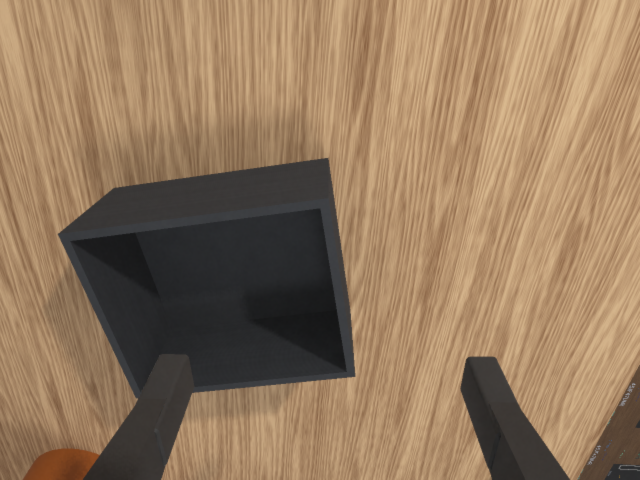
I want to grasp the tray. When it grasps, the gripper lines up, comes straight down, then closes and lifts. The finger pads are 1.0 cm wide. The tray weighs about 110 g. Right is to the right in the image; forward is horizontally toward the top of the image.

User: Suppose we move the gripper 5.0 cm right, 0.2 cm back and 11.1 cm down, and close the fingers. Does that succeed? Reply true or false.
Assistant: false
